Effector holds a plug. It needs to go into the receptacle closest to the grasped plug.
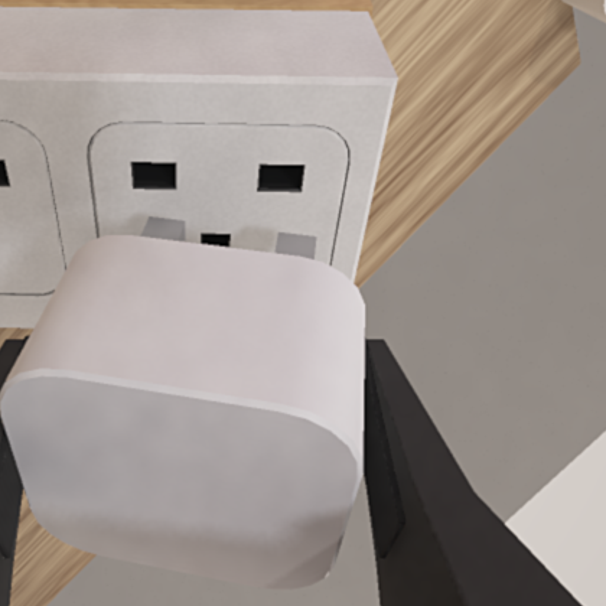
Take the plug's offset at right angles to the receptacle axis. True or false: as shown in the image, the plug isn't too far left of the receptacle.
True
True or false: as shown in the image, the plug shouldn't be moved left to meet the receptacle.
False
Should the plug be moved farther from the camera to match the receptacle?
No
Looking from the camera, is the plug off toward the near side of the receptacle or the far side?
Far side
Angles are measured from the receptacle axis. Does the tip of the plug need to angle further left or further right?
Further left
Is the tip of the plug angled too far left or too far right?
Too far right
